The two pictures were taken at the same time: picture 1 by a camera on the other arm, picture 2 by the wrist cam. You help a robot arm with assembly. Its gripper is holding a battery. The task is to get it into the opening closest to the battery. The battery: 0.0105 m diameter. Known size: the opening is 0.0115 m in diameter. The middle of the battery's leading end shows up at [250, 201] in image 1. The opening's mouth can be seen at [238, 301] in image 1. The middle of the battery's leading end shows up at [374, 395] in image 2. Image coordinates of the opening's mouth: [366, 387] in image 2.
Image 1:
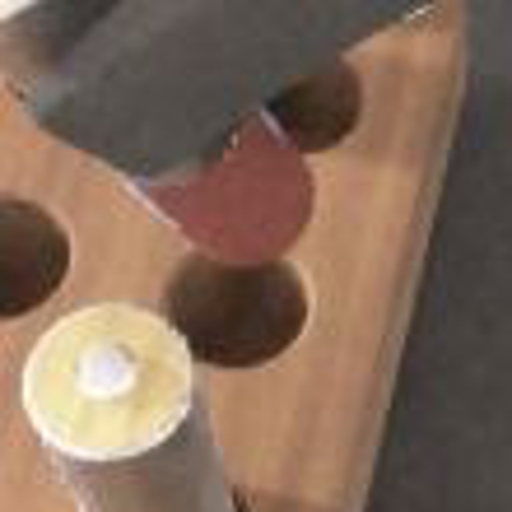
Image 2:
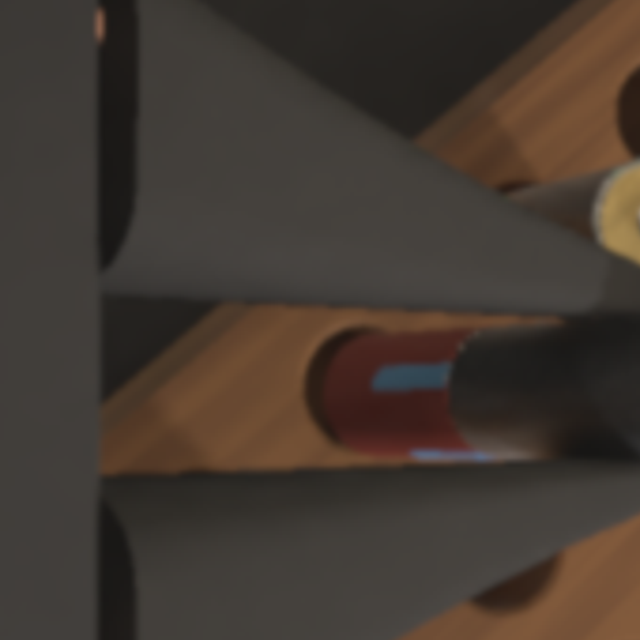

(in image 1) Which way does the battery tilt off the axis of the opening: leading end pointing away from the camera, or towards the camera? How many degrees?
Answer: away, 8°
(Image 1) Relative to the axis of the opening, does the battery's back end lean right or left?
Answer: left
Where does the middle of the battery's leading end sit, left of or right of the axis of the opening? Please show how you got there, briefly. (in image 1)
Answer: Leading end at [250, 201], opening at [238, 301]
Gap along the axis ≈ 12.2 mm
Pushed straight in, it lands at [262, 276]
Its miss has a component of 28.3 px right
Scale that way ≈ 12.21 px/mm
Offset = 28.3 / 12.21 = 2.3 mm
Final answer: right
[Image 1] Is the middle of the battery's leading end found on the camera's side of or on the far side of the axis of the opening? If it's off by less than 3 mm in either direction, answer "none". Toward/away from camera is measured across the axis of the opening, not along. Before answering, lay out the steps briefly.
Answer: Image 1: leading end at [250, 201], opening at [238, 301]
Image 2: leading end at [374, 395], opening at [366, 387]
Let g be the gap along the axis, d the offset away from image 1's camera, and s the offset to the right in image 1
s ≈ 2.3 mm
In image 1 it looks 7.2 mm out along the axis: 0.46 g + 0.89 d - 0.02 s = 7.2
In image 2 it looks 0.7 mm out along the axis: 0.28 g - 0.41 d - 0.87 s = 0.7
Solving: g = 12.3 mm, d = 1.8 mm
Final answer: none
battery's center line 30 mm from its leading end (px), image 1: [93, 37]
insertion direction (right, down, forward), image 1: [0.01, 0.42, 0.91]
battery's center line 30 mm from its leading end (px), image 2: [598, 389]
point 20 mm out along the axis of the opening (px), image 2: [435, 387]
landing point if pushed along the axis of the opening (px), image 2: [335, 394]
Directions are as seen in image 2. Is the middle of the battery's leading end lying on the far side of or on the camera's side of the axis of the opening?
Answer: camera's side
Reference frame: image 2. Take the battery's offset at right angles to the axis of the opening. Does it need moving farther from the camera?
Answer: Yes.
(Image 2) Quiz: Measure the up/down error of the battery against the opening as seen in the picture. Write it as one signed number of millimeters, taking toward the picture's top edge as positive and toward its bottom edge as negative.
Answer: -0.7 mm
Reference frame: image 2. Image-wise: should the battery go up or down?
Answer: Up
